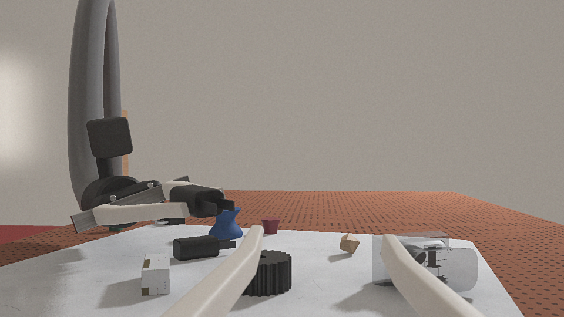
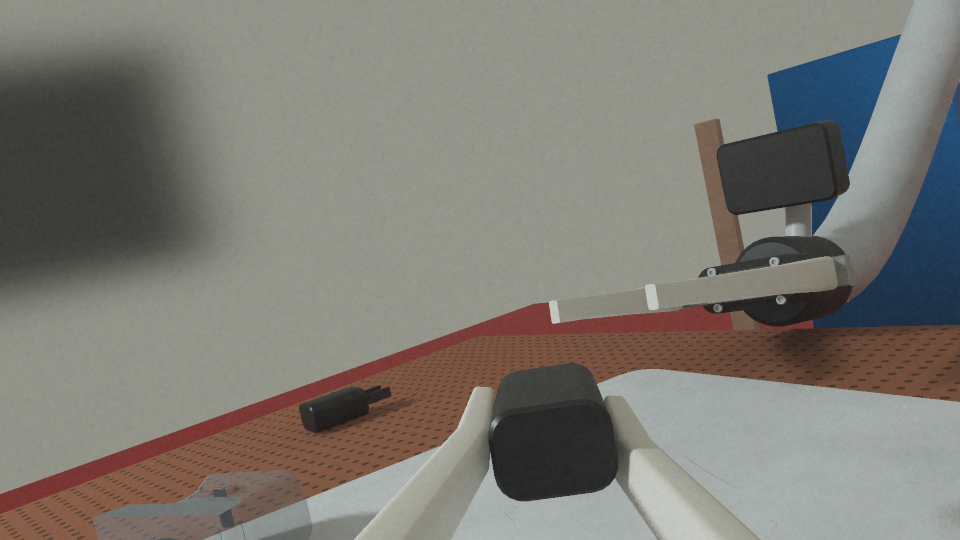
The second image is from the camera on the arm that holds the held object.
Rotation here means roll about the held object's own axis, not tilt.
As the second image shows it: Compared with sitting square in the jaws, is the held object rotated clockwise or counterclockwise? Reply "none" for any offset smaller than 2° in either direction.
counterclockwise
